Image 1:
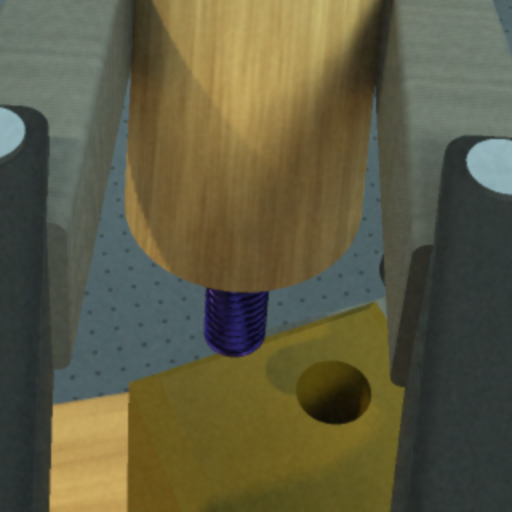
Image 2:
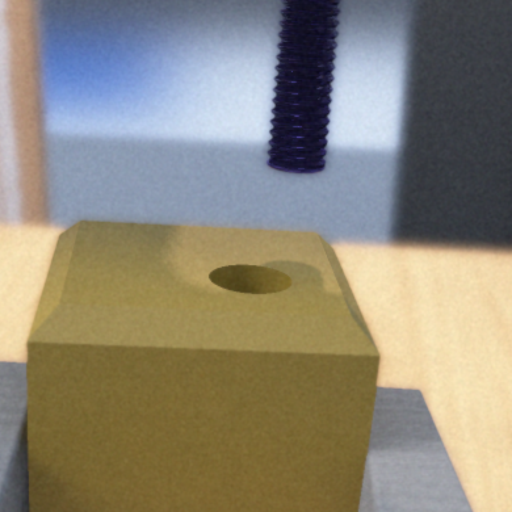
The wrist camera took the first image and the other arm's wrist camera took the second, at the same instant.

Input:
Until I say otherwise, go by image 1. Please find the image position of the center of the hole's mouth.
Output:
x=333, y=391

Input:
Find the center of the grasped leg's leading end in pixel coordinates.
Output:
x=234, y=333

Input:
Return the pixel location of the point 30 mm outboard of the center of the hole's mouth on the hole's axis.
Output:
x=367, y=168

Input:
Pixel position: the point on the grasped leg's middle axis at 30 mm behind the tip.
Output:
x=252, y=89

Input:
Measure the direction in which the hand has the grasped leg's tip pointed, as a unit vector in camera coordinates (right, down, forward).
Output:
[-0.10, 0.83, 0.54]

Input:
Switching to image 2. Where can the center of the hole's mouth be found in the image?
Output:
x=250, y=278

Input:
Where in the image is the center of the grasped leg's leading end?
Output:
x=295, y=167

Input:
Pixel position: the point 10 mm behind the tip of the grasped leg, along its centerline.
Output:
x=306, y=57

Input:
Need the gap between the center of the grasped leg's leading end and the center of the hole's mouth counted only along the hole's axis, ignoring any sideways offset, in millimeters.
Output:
8.0 mm

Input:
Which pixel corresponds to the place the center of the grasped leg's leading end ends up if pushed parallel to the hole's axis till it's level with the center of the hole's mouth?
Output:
x=287, y=248

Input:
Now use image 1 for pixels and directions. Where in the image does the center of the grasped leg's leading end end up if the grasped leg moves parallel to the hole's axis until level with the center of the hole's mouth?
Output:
x=230, y=387

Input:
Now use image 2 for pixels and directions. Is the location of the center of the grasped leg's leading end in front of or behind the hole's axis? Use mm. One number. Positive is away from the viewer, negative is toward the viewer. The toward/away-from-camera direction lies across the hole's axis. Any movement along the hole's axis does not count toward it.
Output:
9.7

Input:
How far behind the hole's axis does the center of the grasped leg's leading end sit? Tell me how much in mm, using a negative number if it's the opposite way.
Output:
9.7

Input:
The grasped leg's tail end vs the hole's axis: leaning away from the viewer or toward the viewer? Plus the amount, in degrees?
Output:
0°
